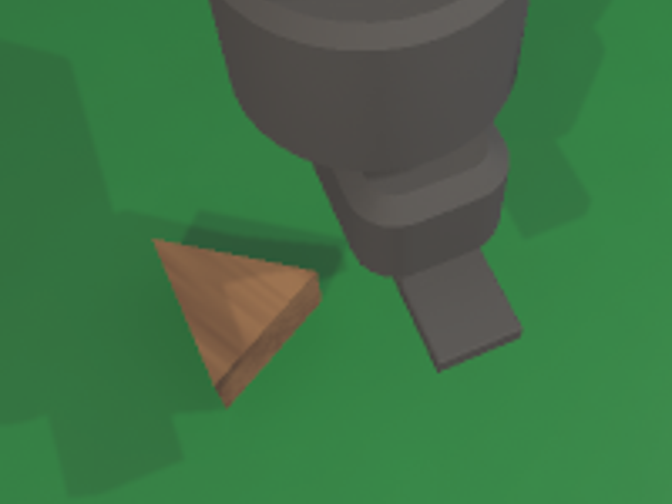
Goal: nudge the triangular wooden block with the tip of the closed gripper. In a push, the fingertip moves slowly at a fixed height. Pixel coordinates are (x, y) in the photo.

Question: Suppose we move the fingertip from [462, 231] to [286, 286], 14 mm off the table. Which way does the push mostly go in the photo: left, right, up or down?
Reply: left

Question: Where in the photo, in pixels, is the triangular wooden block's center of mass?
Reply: [232, 310]

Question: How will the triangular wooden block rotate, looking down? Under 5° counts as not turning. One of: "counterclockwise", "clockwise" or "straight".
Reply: straight
